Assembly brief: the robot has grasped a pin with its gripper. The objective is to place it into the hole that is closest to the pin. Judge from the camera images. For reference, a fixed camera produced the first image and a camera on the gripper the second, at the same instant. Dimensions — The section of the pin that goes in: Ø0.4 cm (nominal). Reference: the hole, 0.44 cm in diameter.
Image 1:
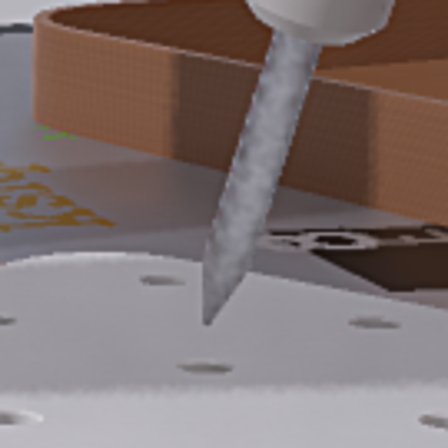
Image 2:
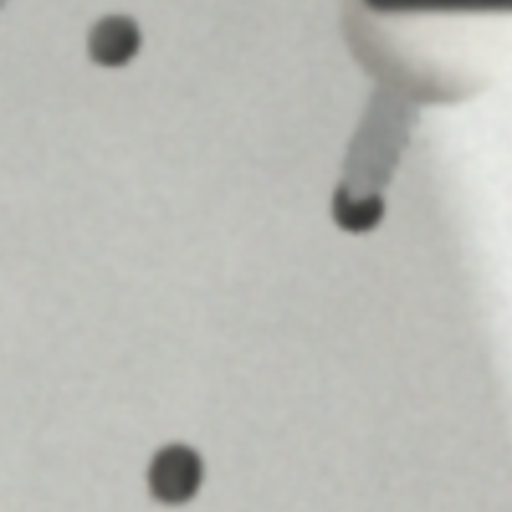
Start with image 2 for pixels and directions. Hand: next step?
Tilt the pin's upper end 13° to the left and 16° toward the bottom of the picture, pivoting on its tip. Then slide it straight in.
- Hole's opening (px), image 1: (205, 366)
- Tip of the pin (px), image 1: (206, 324)
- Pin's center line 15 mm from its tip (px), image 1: (255, 171)
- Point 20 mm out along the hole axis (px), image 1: (211, 136)
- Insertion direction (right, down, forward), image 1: [-0.01, 0.99, 0.14]
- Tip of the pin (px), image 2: (353, 200)
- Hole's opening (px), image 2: (356, 206)
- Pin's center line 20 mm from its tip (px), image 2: (401, 90)
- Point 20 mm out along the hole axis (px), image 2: (340, 170)
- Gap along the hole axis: 4 mm
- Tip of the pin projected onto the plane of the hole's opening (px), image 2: (356, 206)
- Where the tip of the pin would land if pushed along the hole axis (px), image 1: (205, 366)
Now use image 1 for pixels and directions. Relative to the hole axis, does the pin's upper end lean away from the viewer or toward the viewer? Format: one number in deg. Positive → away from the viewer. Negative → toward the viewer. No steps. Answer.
-14
